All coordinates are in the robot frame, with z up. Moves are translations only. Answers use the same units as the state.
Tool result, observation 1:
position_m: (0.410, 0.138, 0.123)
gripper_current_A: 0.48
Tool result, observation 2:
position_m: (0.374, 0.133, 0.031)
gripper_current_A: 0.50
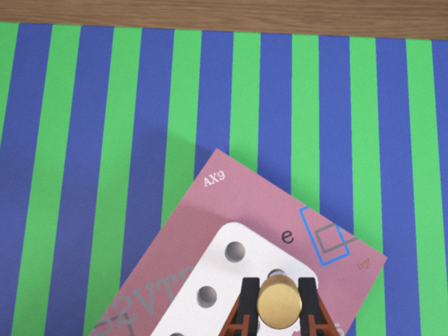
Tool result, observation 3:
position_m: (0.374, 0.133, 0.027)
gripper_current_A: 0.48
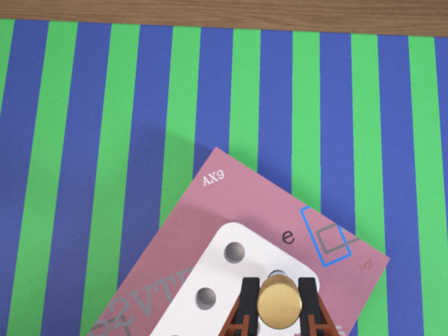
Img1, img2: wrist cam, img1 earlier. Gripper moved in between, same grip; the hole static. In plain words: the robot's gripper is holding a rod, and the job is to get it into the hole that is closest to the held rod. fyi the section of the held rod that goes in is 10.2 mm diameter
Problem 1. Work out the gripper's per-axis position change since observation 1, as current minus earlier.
(-0.036, -0.005, -0.096)
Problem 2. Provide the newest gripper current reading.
0.48 A
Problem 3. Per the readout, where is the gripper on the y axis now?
0.133
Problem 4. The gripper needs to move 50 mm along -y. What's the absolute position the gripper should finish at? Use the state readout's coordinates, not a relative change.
(0.374, 0.083, 0.027)
